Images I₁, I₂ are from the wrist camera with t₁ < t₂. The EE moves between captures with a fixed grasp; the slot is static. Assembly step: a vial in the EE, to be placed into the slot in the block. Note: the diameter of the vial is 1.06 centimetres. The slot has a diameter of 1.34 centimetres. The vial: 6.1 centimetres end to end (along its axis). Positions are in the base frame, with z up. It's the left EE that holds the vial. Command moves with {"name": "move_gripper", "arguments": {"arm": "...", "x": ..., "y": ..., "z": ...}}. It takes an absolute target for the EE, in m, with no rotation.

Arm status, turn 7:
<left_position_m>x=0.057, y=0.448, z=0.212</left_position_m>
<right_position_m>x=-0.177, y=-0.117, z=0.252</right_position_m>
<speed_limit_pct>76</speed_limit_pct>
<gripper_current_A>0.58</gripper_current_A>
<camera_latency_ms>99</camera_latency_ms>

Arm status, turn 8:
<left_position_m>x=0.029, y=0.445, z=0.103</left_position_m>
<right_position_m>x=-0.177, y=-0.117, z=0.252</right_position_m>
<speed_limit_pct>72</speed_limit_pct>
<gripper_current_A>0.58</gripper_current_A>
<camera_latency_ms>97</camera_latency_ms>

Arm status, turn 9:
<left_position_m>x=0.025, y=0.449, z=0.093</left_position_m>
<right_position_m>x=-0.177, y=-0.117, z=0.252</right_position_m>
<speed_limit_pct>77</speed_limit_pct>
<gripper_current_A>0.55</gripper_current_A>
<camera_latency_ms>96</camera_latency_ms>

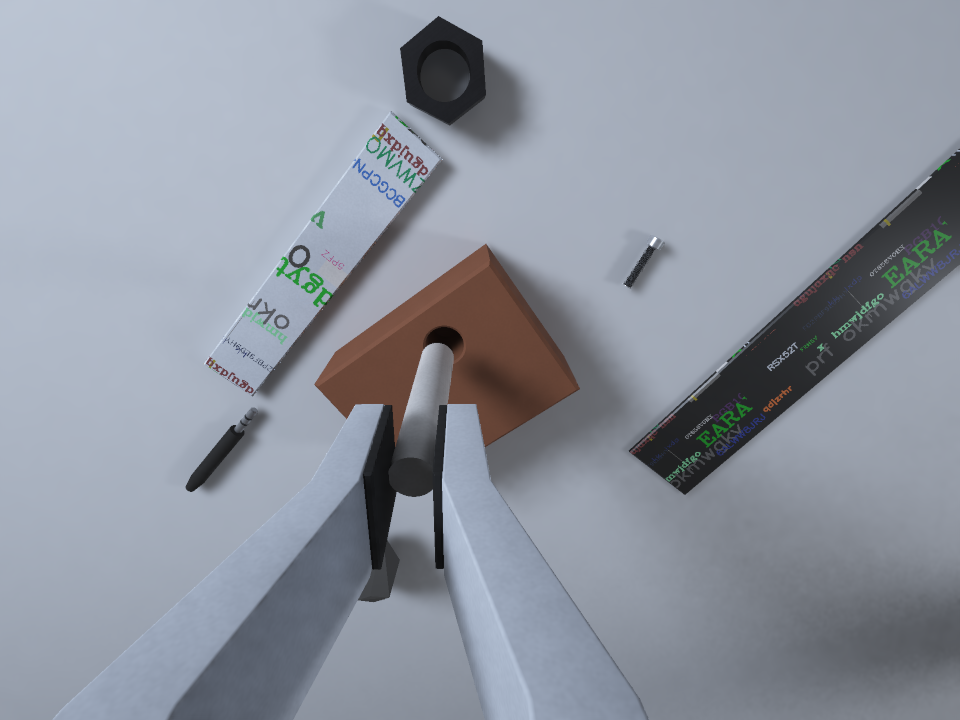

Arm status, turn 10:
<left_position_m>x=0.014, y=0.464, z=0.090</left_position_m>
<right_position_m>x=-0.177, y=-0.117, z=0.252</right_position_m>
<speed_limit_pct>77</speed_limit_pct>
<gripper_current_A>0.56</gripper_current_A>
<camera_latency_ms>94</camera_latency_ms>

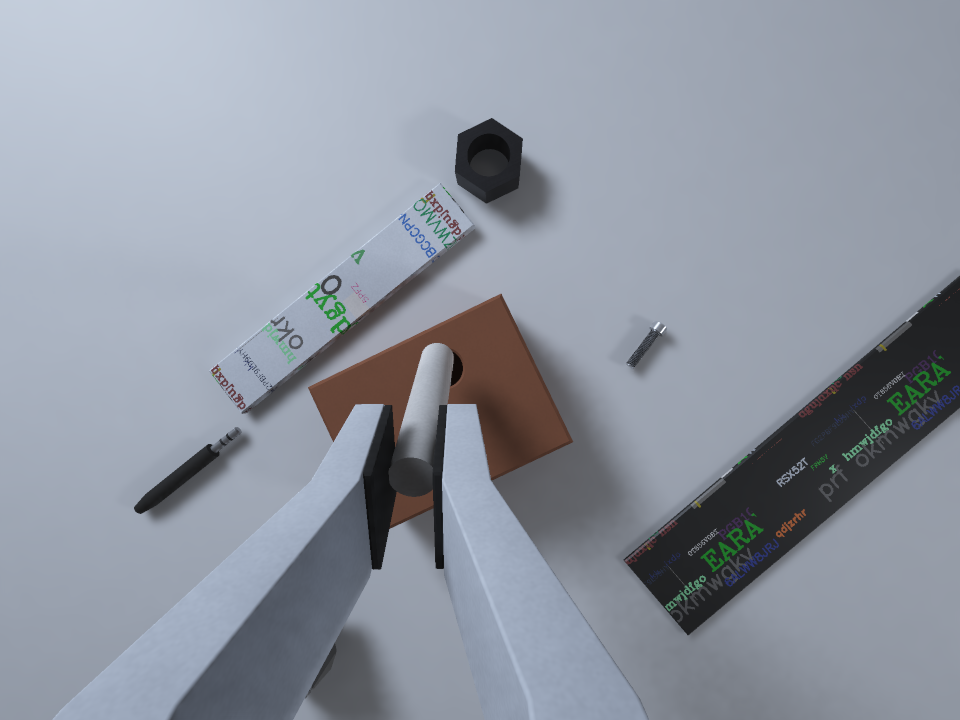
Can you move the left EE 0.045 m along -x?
{"name": "move_gripper", "arguments": {"arm": "left", "x": -0.031, "y": 0.464, "z": 0.090}}
